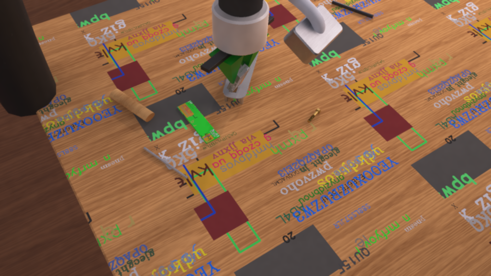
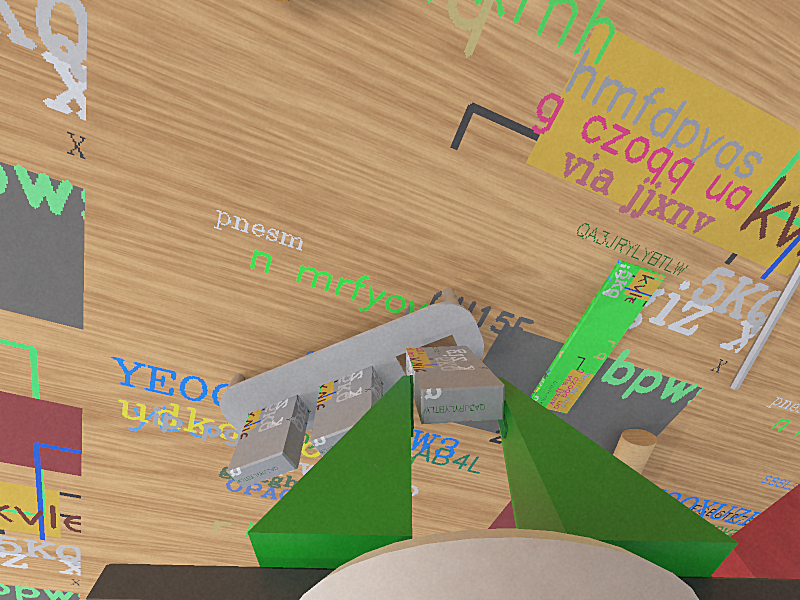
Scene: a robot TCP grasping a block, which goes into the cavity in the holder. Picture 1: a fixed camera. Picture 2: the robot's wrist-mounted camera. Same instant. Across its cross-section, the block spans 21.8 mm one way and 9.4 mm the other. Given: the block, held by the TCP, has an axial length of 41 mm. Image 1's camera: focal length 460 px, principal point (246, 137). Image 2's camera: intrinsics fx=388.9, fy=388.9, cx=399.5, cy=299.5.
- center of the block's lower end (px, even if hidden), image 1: (234, 85)
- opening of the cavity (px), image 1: (234, 86)
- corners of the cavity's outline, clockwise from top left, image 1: (232, 79), (239, 81), (236, 92), (228, 91)
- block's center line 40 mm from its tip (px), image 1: (242, 70)
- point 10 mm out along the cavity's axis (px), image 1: (234, 81)
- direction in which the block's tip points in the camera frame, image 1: [-0.29, 0.37, 0.88]
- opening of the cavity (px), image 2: (428, 355)
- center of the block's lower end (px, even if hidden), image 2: (436, 359)
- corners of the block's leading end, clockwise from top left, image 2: (407, 349), (464, 346), (464, 368), (407, 371)
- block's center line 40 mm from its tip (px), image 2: (462, 403)
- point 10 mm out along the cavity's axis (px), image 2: (431, 373)
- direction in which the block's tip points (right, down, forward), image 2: [-0.08, -0.14, 0.99]
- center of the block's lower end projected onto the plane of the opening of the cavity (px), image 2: (434, 353)
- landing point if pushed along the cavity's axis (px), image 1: (234, 87)
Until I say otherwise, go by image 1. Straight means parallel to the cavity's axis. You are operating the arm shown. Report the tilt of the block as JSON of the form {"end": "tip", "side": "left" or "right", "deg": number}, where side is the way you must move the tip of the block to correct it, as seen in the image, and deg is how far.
{"end": "tip", "side": "right", "deg": 15.2}
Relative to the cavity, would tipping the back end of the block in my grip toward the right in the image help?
No
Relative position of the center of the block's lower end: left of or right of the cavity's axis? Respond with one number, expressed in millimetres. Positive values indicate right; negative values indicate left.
-0.5
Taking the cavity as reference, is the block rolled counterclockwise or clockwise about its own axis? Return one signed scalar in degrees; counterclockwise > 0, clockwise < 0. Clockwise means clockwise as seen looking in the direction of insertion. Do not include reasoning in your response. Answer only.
-23.9
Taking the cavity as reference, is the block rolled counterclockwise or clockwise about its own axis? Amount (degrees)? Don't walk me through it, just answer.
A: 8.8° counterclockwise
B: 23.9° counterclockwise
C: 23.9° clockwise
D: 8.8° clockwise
C
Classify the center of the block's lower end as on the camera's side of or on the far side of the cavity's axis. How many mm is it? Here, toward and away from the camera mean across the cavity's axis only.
camera's side, 2.4 mm
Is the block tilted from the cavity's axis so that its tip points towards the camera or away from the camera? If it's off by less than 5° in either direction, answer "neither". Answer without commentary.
away
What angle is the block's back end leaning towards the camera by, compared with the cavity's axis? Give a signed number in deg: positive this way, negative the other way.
14.4
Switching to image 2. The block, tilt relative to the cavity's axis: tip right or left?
left
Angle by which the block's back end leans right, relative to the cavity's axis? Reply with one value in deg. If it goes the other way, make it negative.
5.9
